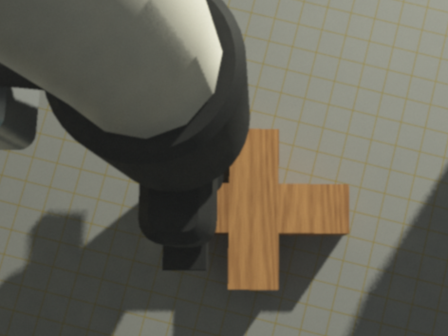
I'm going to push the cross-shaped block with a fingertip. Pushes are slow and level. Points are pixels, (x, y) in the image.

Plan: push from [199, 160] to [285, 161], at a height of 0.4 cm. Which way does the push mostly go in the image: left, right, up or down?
right

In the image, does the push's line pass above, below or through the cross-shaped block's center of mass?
Above it

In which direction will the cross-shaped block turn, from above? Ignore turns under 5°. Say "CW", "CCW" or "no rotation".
CW
